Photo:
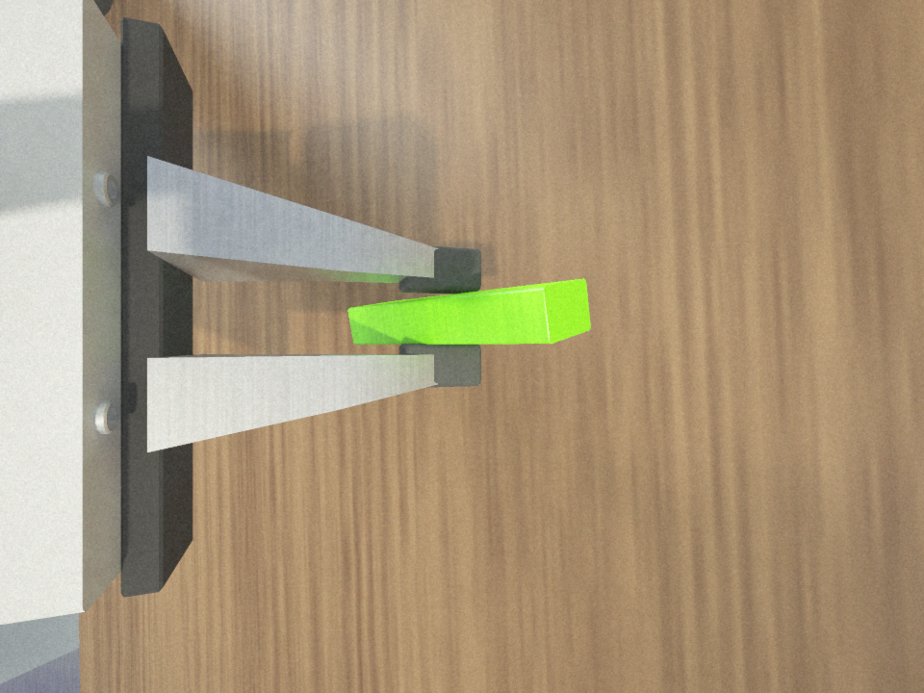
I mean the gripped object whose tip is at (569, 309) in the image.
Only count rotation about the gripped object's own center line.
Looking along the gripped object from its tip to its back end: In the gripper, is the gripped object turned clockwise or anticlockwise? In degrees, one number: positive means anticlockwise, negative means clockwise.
11

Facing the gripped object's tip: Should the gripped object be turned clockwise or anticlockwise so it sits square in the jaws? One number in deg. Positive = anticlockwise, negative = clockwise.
-11

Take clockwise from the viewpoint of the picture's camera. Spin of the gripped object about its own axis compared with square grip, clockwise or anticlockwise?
Anticlockwise

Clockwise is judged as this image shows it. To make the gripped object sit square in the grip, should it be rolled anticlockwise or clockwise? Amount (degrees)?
11 degrees clockwise
